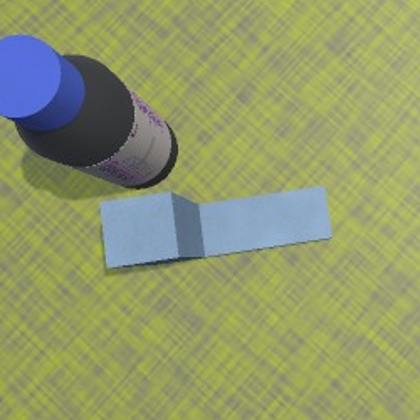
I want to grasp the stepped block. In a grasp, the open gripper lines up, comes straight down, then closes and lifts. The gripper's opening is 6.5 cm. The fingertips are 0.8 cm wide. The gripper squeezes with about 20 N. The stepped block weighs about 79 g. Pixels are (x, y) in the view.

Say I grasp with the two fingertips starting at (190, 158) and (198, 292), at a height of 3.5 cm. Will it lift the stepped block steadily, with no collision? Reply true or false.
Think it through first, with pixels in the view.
Way in: clear.
The fingers overlap it by 3.6 cm from their tips.
Width at the pads: 2.7 cm
Once gripped, the pads press on it head-on.
Weight: about 79 g
Center of mass: (201, 229), 0.2 cm horizontally from the middle of where it's gripped
The pads can hold that.
Answer: true
